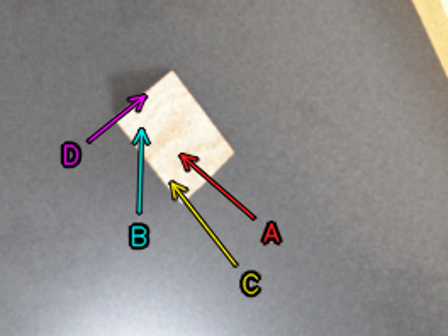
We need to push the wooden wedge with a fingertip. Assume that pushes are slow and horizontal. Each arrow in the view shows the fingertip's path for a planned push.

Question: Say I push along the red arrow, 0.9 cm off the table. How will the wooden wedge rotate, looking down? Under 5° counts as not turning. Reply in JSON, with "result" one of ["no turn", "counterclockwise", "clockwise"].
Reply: {"result": "no turn"}
